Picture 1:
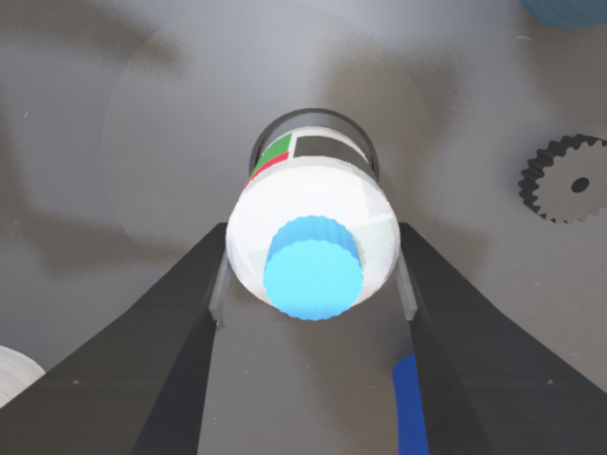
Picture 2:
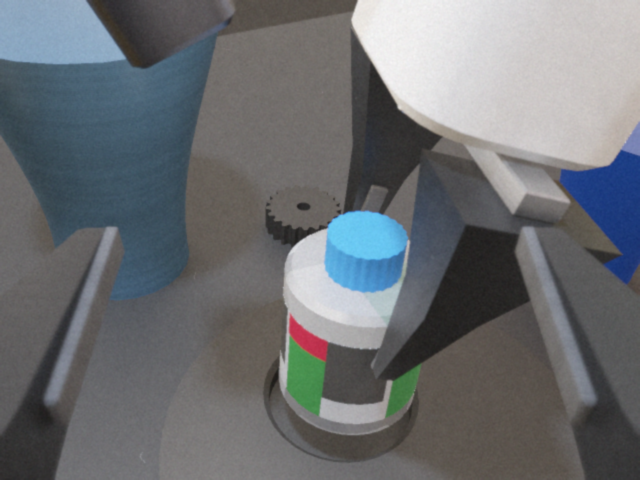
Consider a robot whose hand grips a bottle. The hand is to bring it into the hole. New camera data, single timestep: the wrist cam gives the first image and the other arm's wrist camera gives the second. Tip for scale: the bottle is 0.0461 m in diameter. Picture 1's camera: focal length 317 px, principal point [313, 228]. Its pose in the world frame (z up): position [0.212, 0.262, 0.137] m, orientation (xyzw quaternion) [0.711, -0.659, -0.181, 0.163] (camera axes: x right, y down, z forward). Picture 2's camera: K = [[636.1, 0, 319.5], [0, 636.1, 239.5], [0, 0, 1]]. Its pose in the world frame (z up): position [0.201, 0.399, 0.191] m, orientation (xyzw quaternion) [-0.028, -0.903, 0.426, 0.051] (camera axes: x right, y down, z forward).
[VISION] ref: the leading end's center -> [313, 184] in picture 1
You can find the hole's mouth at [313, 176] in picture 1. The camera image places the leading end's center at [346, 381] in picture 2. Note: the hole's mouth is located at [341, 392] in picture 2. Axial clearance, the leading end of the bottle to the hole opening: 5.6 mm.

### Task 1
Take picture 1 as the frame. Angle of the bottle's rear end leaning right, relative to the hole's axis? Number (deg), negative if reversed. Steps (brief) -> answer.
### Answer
Leading end at [313, 184]
50 mm back along its center line: [313, 252]
If it were straight, that would be at [304, 250]
The difference has a component of 8.3 px right
At about 3.79 px/mm, that's 8.3 / 3.79 = 2.2 mm
Its rear end leans asin(2.2 / 50) = 3° that way, so its leading end points left
Answer: 3
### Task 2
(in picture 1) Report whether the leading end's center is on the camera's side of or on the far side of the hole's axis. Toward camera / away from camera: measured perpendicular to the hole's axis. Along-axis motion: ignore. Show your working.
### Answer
Picture 1: leading end at [313, 184], hole at [313, 176]
Picture 2: leading end at [346, 381], hole at [341, 392]
Let g be the gap along the axis, d the offset away from picture 1's camera, and s the offset to the right in picture 1
s ≈ 0.2 mm
In picture 1 it looks 3.0 mm out along the axis: 0.33 g + 0.95 d = 3.0
In picture 2 it looks 3.7 mm out along the axis: 0.61 g + 0.14 d + 0.78 s = 3.7
Solving: g = 5.5 mm, d = 1.2 mm
Answer: far side
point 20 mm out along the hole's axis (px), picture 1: [311, 195]
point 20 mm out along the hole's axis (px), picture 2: [346, 354]
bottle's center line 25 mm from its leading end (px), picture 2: [353, 329]
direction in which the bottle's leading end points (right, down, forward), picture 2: [-0.07, 0.80, 0.60]
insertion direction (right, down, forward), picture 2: [-0.07, 0.77, 0.63]
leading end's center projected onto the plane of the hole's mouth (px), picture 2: [344, 391]
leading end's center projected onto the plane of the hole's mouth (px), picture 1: [313, 179]
